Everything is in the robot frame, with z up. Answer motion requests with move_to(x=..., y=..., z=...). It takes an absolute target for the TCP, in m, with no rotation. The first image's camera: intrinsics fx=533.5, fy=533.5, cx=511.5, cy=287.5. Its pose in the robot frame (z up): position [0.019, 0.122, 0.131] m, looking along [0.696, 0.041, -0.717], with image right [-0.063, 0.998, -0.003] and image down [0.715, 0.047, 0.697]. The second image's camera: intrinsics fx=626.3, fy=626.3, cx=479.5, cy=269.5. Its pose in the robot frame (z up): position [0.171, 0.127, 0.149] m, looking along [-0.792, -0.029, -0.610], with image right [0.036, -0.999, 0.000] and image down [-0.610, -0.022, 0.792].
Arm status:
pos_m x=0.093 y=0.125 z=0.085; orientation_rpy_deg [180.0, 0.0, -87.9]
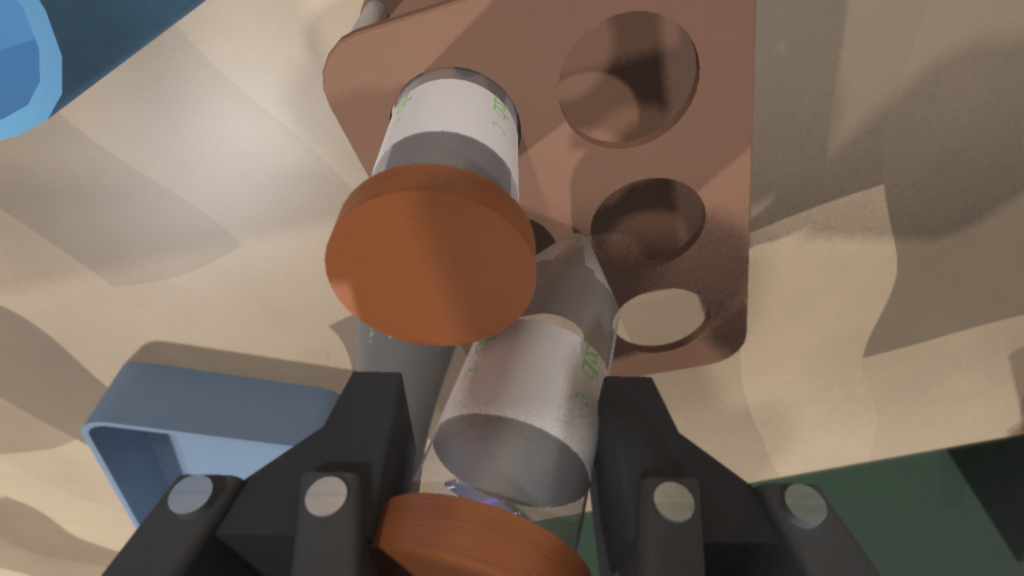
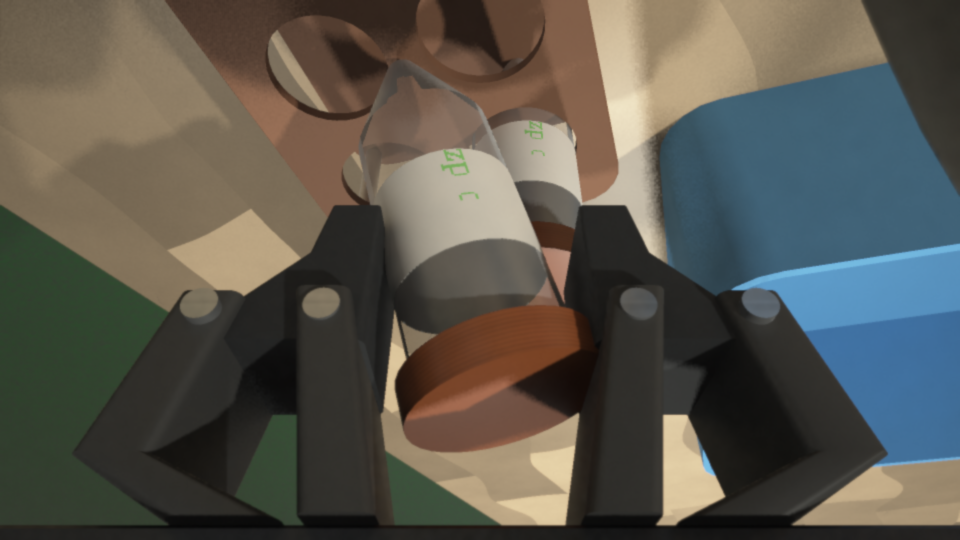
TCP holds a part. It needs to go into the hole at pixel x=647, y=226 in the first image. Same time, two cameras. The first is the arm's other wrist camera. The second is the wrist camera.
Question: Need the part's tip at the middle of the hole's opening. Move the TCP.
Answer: move_to(x=0.090, y=0.141, z=0.081)
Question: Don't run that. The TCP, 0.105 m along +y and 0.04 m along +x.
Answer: move_to(x=0.133, y=0.230, z=0.085)
